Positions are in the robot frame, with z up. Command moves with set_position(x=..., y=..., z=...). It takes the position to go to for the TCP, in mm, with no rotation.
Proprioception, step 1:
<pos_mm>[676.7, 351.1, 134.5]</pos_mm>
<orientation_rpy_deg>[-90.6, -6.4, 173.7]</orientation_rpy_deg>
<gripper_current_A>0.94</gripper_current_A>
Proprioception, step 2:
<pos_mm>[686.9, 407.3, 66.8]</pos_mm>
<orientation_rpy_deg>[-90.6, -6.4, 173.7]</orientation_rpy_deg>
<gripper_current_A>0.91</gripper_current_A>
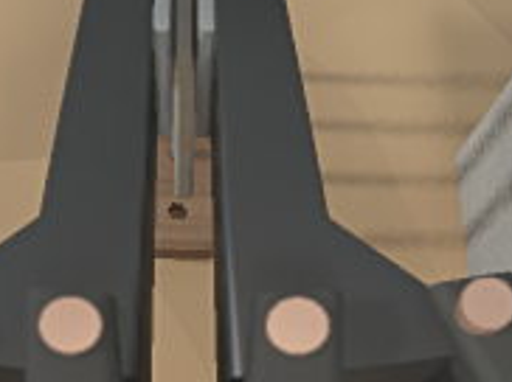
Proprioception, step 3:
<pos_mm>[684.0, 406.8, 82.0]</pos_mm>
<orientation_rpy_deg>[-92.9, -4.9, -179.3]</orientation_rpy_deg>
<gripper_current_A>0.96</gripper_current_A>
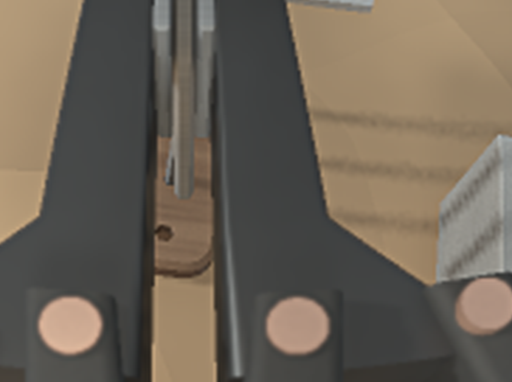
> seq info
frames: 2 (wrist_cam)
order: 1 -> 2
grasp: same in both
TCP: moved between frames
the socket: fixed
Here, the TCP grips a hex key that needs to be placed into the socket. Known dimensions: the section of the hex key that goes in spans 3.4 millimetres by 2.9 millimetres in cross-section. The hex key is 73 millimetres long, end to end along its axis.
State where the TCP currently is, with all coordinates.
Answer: [684.0, 406.8, 82.0]
